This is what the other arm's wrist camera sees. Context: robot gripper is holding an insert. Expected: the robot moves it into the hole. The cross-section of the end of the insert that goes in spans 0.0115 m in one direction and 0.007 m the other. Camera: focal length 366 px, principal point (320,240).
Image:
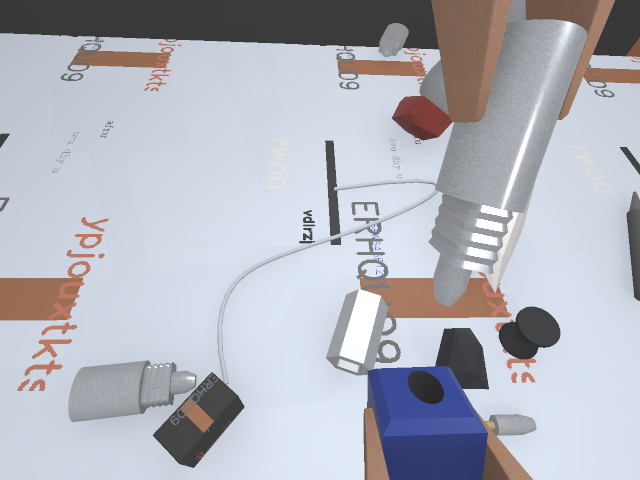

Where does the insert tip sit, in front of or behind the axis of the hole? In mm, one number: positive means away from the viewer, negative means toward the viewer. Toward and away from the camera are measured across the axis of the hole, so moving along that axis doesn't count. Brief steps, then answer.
Tip at (443,300), hole at (425,386)
Gap along the axis ≈ 23.4 mm
Pushed straight in, it lands at (437,381)
Its miss has a component of 6.3 px away from the viewer
Scale that way ≈ 2.42 px/mm
Offset = 6.3 / 2.42 = 2.6 mm
So: 2.6
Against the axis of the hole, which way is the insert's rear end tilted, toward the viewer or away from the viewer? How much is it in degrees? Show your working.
If it were straight, the insert would be seen about 65° from end-on
It's seen about 71° from end-on
Its rear end leans 71 - 65 = 6° away from the viewer, so its tip points toward the viewer
So: 6° away
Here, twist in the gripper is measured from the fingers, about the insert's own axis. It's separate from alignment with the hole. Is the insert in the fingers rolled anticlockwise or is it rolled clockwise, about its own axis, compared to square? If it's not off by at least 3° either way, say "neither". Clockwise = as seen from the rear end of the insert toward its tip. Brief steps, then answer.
Across its tip, its midline runs from (435,299) to (451,302)
Square in the fingers, that would run from (437,300) to (449,300)
So it's rolled about 23° clockwise
So: Clockwise
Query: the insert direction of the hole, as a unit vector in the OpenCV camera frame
[0.03, 0.96, 0.28]
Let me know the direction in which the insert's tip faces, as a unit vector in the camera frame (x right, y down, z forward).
[-0.20, 0.94, 0.26]
